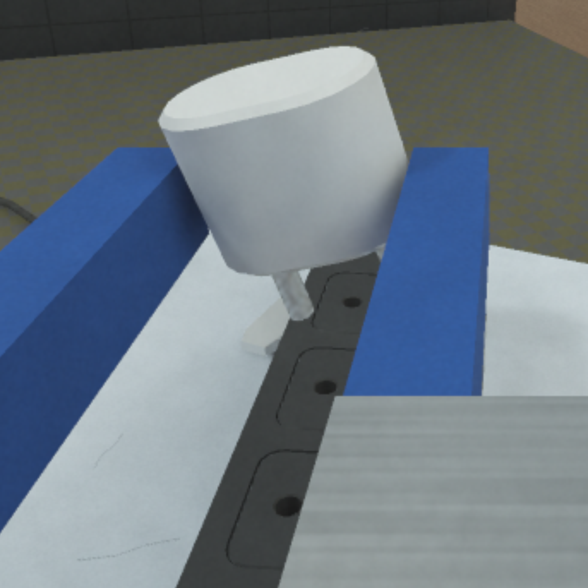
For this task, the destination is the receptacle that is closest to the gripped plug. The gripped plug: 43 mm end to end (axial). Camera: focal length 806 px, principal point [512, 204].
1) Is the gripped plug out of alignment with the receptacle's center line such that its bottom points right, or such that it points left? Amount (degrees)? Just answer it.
17° right

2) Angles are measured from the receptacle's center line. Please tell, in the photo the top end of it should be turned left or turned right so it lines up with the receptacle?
right

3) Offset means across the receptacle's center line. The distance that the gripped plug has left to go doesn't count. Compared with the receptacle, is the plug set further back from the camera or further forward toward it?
Further back

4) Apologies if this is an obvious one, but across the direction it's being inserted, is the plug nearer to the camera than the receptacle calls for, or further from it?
further

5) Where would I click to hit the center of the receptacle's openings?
[336, 507]

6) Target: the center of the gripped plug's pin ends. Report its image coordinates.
[354, 305]

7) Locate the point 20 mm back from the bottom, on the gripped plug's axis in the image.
[316, 209]

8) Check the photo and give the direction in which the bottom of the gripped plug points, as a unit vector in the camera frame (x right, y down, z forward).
[0.22, 0.85, 0.47]

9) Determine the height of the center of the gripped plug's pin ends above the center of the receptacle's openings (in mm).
46.5

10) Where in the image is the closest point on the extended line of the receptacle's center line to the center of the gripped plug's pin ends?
[331, 315]

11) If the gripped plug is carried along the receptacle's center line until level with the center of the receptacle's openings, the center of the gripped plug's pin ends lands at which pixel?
[356, 494]
